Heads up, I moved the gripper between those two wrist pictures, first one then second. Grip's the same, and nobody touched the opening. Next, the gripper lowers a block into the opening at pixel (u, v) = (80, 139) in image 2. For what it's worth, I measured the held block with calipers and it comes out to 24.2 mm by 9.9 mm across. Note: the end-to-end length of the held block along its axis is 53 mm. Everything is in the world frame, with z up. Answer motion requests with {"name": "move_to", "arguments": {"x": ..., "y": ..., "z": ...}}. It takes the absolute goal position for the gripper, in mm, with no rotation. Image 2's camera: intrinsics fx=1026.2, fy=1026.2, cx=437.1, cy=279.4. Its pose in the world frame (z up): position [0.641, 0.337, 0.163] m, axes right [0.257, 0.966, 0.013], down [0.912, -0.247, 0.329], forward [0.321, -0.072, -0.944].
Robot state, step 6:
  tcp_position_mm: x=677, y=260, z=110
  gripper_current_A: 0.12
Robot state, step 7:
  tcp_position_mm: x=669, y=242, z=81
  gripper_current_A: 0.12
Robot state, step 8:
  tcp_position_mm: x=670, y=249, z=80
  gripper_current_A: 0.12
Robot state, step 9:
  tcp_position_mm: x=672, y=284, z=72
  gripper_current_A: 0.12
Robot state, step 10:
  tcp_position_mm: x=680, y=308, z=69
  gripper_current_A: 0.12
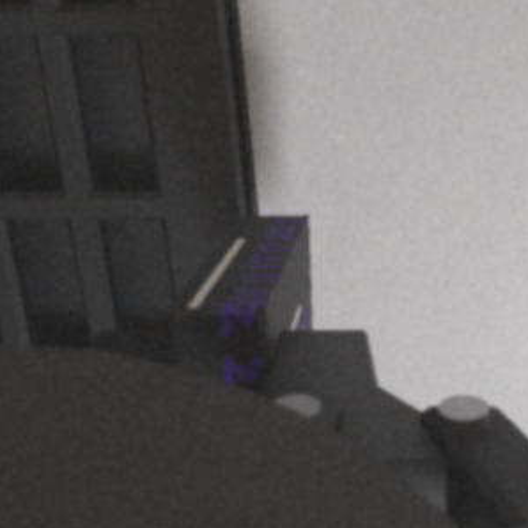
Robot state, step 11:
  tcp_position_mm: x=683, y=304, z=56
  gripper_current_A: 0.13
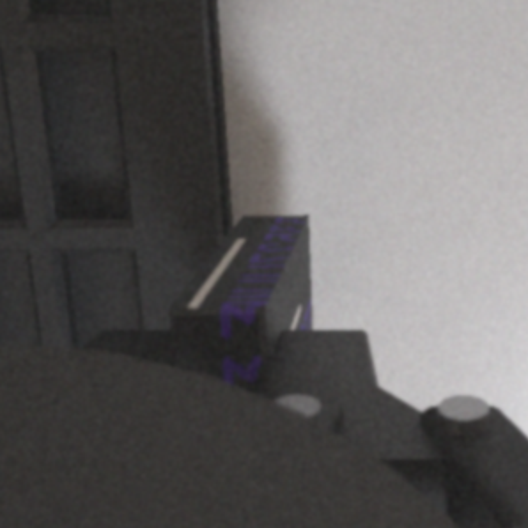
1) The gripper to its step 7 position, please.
{"name": "move_to", "arguments": {"x": 669, "y": 242, "z": 81}}
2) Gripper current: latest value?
0.13 A
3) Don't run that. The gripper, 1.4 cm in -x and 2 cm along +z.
{"name": "move_to", "arguments": {"x": 669, "y": 304, "z": 76}}
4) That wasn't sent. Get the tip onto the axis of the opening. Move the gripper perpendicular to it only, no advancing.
{"name": "move_to", "arguments": {"x": 653, "y": 283, "z": 56}}
